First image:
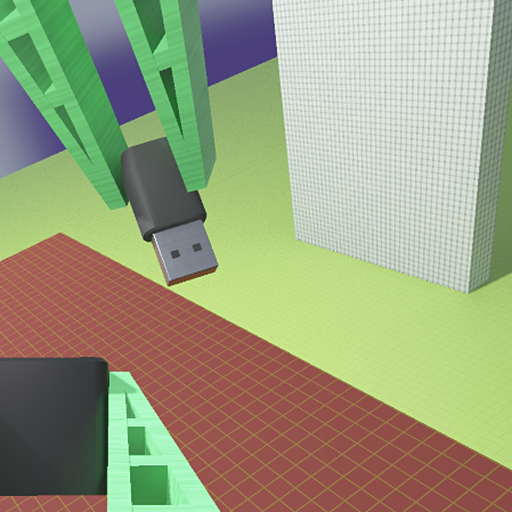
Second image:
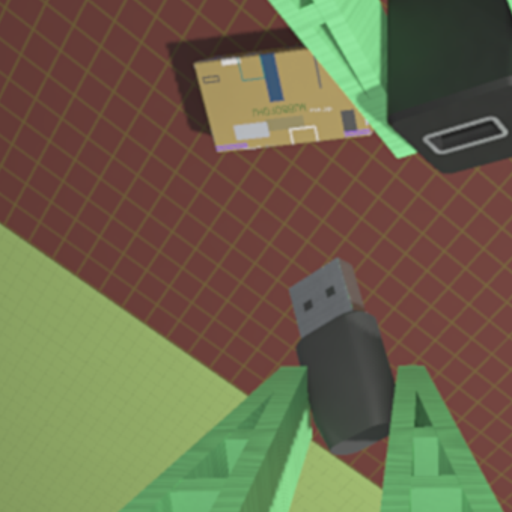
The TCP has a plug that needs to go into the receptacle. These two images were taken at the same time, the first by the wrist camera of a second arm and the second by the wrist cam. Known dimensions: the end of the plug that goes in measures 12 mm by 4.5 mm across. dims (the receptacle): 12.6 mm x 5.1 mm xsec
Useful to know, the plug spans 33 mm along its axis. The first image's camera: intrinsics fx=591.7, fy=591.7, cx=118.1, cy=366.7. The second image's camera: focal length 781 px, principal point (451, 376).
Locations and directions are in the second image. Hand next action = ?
Tilt the plug's tail end 15 degrees left and 10 degrees away from the camera, pivoting on its tip. Roll it 2 degrees clockwise, as seen from its tail end. Move the plug 25.9 mm right and 15.6 mm towards the camera. Then guide it straight in.
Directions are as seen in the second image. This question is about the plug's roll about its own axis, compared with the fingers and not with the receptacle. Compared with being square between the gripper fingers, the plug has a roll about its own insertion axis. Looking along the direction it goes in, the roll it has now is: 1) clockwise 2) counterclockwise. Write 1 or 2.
2
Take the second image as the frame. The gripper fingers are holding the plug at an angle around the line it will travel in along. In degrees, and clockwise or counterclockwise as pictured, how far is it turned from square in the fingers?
32 degrees, counterclockwise
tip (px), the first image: (193, 276)
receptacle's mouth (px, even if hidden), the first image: (60, 364)
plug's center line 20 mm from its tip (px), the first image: (164, 199)
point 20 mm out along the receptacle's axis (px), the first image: (62, 279)
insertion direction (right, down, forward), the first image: [0.00, 0.99, -0.16]
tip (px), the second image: (319, 276)
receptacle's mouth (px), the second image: (465, 135)
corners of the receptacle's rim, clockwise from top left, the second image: (426, 138), (492, 118), (504, 133), (440, 151)
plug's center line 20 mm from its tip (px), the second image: (345, 371)
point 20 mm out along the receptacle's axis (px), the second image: (467, 242)
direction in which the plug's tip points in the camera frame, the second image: [-0.29, -0.88, 0.38]
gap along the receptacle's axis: 20.4 mm
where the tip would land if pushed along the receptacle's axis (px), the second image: (322, 176)
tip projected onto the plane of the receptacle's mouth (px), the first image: (195, 364)
